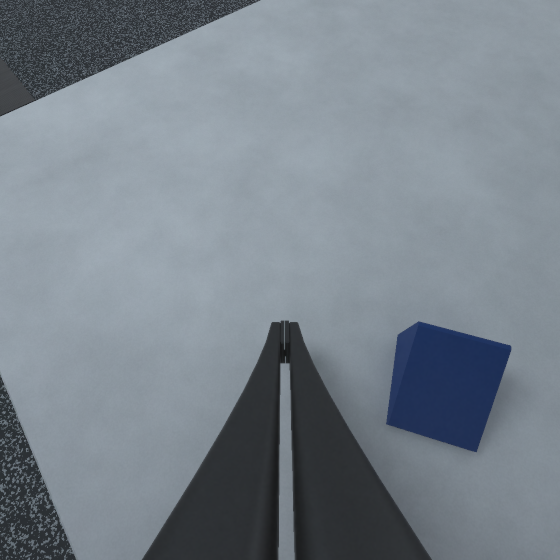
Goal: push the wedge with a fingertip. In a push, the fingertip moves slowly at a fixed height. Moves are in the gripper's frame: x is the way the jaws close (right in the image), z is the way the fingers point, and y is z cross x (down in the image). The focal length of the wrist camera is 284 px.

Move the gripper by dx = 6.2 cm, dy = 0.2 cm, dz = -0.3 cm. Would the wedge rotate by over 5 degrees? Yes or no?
Yes

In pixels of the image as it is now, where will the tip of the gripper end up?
(419, 338)

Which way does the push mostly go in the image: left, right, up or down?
right

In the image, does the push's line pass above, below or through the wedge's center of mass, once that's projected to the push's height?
Above it
